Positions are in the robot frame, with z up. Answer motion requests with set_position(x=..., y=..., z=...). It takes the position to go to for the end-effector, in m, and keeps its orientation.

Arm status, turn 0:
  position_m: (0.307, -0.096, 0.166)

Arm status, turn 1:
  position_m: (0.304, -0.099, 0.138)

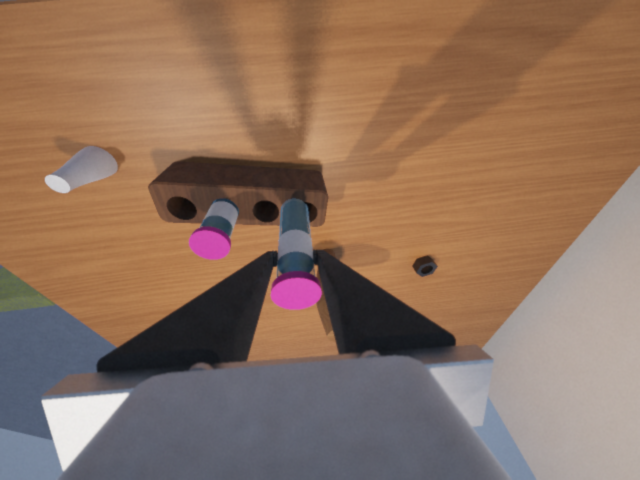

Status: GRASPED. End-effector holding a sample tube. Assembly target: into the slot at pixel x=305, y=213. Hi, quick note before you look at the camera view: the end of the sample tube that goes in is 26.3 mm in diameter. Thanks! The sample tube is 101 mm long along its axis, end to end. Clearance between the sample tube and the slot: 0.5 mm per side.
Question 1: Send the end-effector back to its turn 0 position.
set_position(x=0.307, y=-0.096, z=0.166)
